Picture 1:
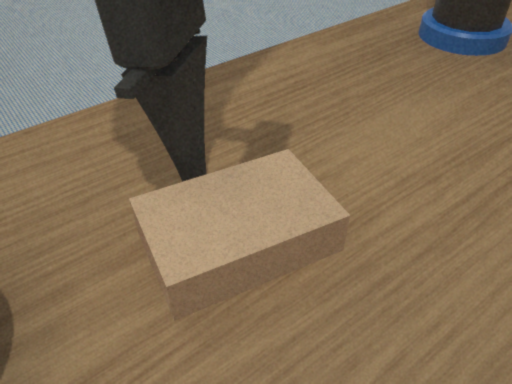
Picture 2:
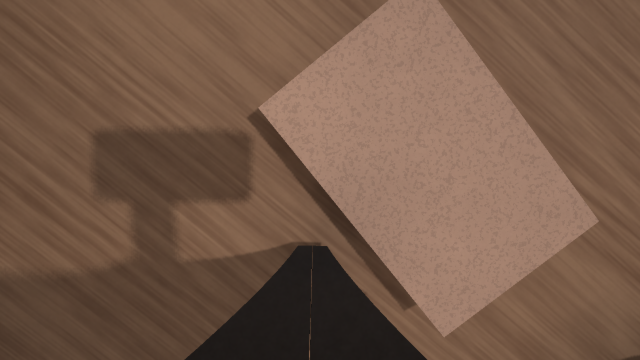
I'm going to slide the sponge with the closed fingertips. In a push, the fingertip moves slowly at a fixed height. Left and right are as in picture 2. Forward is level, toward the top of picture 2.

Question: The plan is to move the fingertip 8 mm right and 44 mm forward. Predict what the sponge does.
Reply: It slides, and turns clockwise by about 20° (seen from above).

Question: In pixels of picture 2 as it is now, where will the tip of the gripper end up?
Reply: [331, 149]

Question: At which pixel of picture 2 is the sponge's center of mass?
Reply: [420, 163]

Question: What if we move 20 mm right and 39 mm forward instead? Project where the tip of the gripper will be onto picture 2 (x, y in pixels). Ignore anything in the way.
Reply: [362, 162]

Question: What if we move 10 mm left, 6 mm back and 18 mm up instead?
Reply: [282, 292]

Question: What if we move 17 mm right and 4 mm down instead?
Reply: [352, 255]
